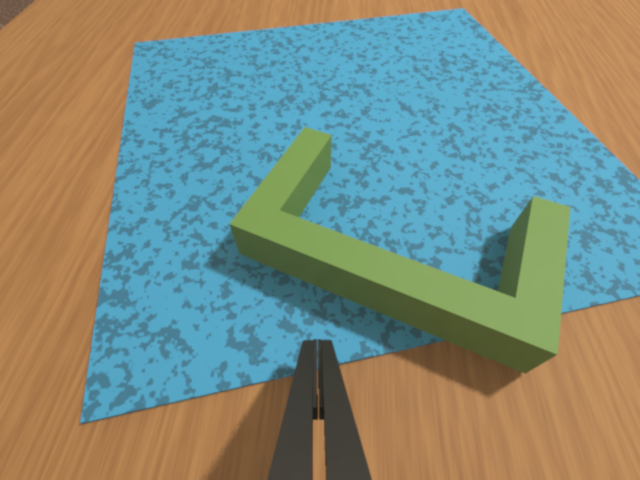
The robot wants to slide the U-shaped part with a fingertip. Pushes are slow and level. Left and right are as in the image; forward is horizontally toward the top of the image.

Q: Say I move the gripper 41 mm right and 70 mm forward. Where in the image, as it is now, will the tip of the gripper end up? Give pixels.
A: [397, 212]

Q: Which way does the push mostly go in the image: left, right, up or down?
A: up

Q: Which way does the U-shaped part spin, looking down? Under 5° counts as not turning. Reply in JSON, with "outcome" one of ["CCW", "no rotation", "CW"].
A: {"outcome": "CW"}

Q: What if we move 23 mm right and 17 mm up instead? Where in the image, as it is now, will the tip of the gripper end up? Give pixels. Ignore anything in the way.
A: [378, 328]

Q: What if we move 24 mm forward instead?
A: [317, 291]
